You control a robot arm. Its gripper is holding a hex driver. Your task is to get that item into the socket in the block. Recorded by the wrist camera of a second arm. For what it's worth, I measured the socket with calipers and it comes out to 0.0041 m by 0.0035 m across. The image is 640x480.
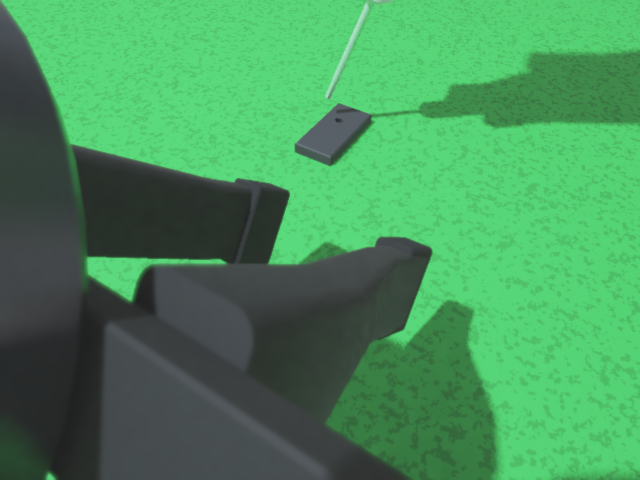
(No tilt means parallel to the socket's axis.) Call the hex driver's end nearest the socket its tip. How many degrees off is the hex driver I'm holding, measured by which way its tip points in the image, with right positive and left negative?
-17°
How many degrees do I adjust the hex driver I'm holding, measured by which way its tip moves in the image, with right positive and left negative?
17°
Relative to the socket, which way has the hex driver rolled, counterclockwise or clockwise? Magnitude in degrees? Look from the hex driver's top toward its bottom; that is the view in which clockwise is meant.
Hard to tell from this view: probably between 11° clockwise and 49° counterclockwise. I'd look again from closer, or from another side.
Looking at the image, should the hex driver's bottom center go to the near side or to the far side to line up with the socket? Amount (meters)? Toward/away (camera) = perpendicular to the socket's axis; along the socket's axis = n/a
0.003 m to the near side
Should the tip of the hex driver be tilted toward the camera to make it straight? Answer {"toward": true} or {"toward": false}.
{"toward": true}
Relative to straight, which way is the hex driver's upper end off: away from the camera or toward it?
Its upper end is off toward the camera.
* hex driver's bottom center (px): (328, 97)
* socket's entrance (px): (339, 119)
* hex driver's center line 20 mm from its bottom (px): (343, 62)
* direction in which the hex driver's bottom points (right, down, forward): [-0.32, 0.53, 0.78]
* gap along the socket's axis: 0.010 m
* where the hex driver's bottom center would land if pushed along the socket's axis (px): (326, 115)
